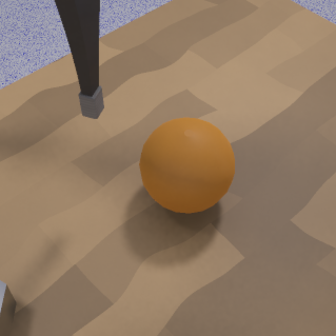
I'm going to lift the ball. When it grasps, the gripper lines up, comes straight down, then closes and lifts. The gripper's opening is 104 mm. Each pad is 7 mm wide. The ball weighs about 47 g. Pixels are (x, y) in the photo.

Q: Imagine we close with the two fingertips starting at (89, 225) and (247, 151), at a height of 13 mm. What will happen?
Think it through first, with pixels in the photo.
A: Way in: clear.
The fingers overlap it by 40 mm from their tips.
Width at the pads: 52 mm
Once gripped, the pads press on it head-on.
Weight: about 47 g
Center of mass: (187, 164), 1 mm horizontally from the middle of where it's gripped
The pads can hold that.
Answer: It's held firmly, and lifts cleanly.
